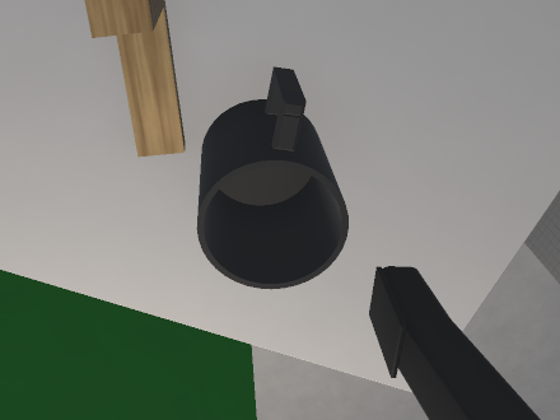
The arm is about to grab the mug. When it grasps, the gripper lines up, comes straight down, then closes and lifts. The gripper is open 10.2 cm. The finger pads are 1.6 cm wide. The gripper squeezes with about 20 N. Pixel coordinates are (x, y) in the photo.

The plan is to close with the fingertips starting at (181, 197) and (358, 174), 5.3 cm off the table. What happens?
It's held firmly, and lifts cleanly.
